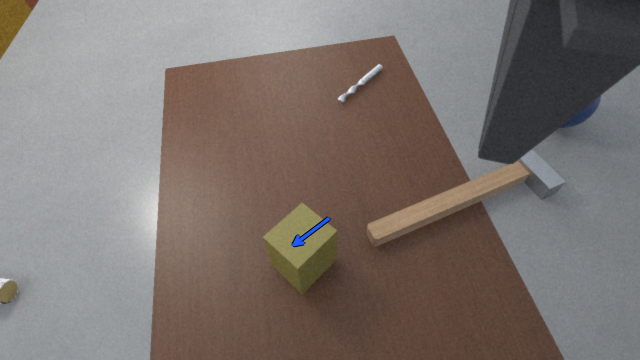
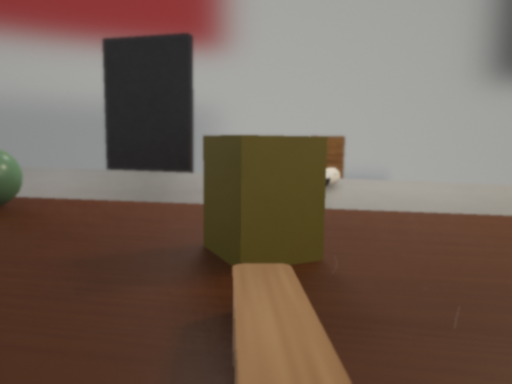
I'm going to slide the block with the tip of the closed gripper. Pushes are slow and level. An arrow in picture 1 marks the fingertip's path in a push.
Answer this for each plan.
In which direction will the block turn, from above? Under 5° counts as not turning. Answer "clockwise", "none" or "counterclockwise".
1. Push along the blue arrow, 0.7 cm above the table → counterclockwise
